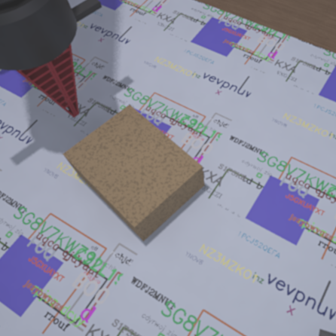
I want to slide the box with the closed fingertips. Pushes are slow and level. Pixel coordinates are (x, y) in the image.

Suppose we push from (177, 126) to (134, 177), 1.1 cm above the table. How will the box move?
It slides along with almost no turn.
